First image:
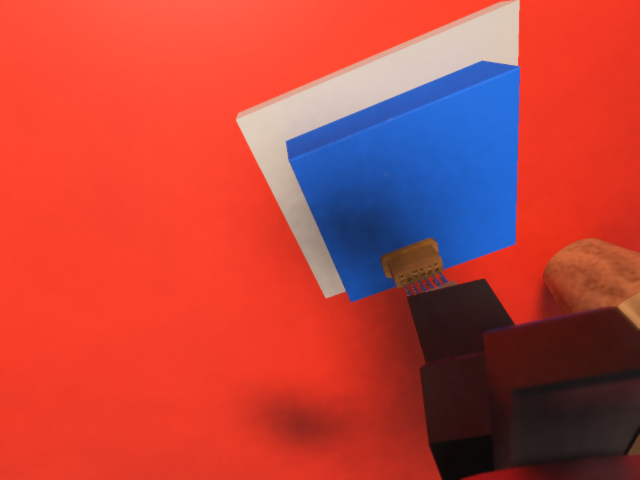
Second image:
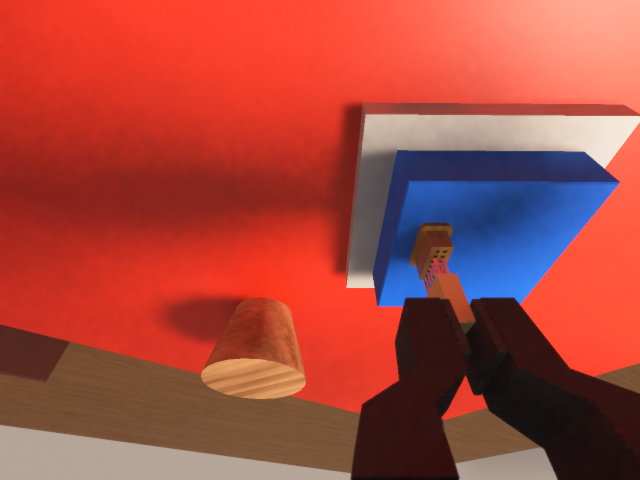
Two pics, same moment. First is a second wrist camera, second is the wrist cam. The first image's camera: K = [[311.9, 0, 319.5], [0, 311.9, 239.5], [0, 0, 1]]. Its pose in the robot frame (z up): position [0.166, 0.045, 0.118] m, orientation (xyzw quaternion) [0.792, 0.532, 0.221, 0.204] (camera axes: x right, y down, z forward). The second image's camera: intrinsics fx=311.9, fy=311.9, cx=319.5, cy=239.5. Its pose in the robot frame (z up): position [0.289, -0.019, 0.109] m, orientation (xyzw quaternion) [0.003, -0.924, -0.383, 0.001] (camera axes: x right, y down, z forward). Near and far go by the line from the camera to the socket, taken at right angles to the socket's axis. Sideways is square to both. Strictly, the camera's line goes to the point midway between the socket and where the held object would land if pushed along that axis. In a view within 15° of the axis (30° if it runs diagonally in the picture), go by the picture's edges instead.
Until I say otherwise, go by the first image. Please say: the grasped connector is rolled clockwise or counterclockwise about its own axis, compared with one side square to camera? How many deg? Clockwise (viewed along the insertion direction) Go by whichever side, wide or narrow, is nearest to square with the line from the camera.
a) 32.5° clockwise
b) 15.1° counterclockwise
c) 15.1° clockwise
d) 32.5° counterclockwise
c
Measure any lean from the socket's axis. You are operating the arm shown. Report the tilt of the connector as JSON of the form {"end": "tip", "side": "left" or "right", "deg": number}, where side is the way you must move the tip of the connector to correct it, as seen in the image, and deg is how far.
{"end": "tip", "side": "right", "deg": 3.3}
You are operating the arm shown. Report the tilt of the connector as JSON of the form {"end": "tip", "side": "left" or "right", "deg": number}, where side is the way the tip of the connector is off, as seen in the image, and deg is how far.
{"end": "tip", "side": "left", "deg": 3.3}
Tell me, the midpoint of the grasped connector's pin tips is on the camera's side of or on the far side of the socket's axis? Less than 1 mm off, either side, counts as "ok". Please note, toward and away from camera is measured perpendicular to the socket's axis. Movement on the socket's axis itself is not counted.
far side
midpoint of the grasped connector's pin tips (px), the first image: (422, 281)
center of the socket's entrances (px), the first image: (419, 273)
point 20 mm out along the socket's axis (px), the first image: (445, 316)
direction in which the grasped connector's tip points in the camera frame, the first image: [-0.17, -0.51, 0.84]
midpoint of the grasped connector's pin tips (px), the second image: (433, 270)
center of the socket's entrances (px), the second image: (435, 264)
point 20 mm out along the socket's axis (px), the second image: (453, 315)
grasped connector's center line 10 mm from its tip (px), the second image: (441, 295)
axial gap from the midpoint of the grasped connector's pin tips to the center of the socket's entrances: 2.7 mm
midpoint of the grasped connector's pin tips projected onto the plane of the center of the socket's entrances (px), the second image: (431, 264)
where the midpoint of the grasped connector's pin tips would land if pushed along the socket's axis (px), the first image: (419, 276)
